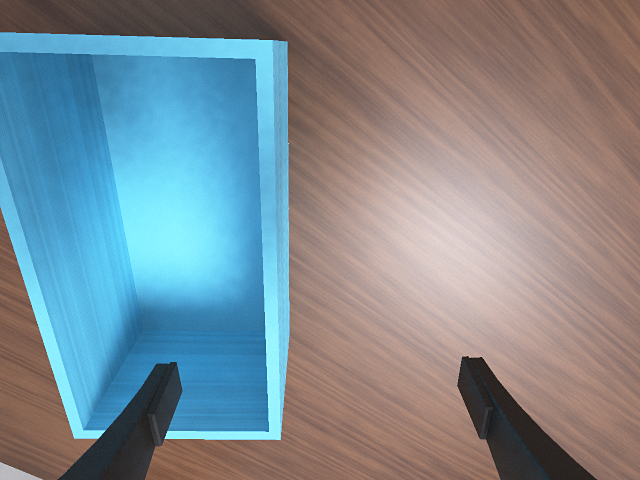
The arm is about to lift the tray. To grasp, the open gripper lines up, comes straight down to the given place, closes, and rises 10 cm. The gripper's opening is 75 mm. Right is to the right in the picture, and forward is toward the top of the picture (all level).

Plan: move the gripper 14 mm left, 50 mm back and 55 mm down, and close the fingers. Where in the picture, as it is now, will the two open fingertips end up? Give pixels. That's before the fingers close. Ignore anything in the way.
(200, 374) and (371, 370)

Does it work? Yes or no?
No
